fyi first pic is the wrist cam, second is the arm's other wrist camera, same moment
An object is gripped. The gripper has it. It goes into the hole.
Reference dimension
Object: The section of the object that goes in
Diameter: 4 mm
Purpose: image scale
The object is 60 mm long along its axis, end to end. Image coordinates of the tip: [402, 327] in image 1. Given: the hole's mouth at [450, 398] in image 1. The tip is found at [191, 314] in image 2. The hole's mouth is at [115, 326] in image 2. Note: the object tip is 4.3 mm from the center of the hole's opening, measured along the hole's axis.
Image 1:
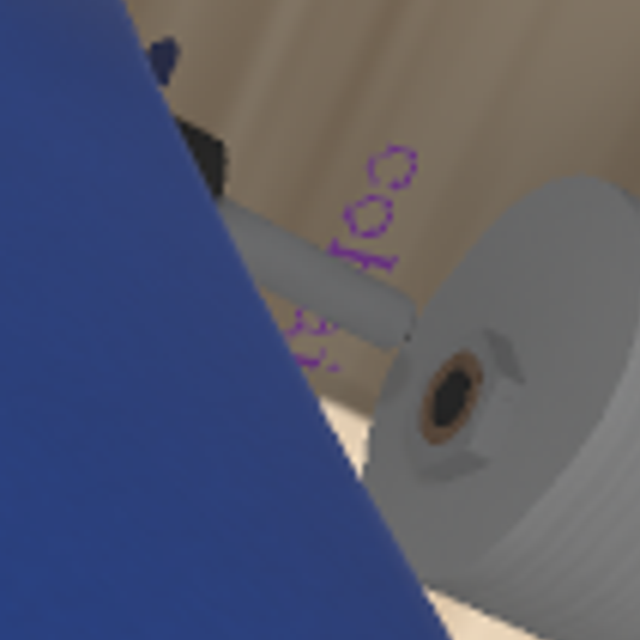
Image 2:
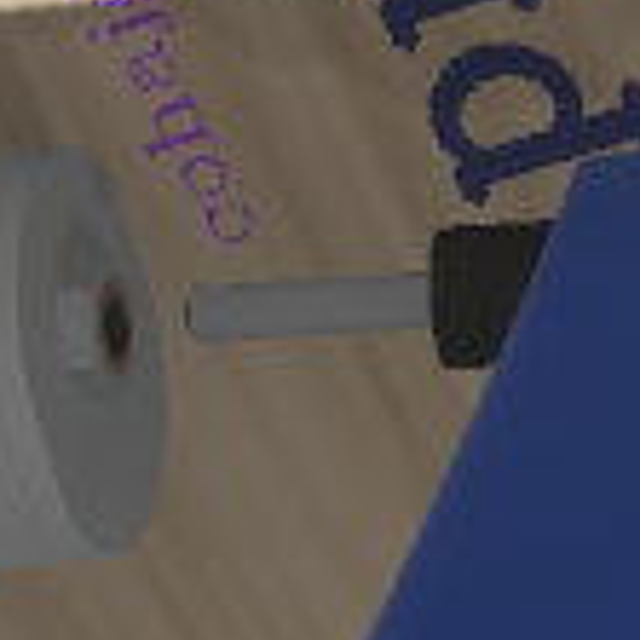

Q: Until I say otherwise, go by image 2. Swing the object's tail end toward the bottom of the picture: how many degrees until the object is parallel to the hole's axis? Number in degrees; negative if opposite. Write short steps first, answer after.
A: Tip at [191, 314]
20 mm back along its center line: [471, 296]
If it were straight, that would be at [470, 284]
The difference has a component of 12.4 px toward the bottom of the picture
At about 14.27 px/mm, that's 12.4 / 14.27 = 0.9 mm
Its tail end leans asin(0.9 / 20) = 3° that way, so its tip points toward the top of the picture
=> -3
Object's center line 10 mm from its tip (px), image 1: [281, 262]
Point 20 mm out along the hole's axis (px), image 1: [195, 275]
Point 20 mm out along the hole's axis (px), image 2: [399, 294]
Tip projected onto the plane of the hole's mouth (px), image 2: [132, 321]
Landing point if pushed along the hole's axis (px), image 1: [454, 352]

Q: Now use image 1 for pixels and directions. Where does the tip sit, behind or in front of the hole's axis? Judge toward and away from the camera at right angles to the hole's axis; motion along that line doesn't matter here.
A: Behind

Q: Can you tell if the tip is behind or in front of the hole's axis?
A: Behind
